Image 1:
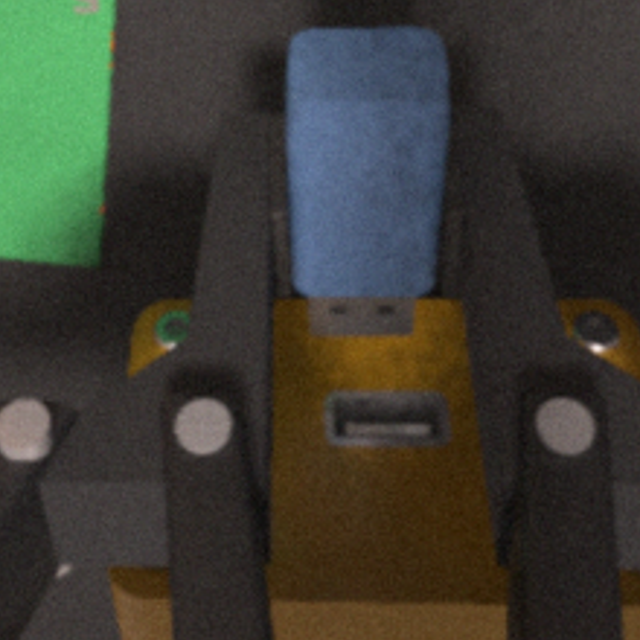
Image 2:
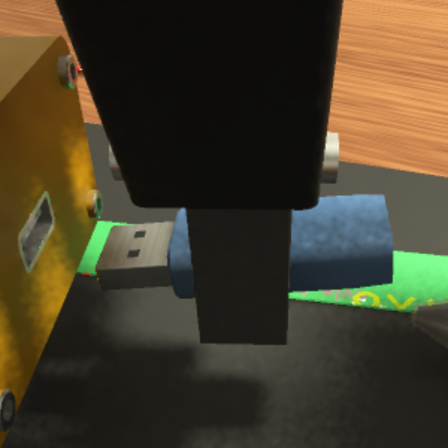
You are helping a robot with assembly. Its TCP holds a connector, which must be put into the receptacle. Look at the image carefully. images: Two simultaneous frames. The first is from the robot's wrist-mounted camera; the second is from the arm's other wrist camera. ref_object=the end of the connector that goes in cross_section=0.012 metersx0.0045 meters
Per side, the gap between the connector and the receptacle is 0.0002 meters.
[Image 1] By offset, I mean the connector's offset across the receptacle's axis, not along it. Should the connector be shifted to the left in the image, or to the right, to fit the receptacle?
It should be shifted to the right.

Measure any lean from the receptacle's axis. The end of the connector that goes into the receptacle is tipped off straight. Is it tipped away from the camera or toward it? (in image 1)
away

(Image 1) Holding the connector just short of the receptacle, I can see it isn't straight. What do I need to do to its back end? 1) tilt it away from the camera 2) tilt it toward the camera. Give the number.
1

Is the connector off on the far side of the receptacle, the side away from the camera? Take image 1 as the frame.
Yes

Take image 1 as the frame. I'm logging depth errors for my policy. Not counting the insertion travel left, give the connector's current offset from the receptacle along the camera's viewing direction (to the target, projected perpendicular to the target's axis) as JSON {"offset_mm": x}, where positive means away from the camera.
{"offset_mm": 6.8}
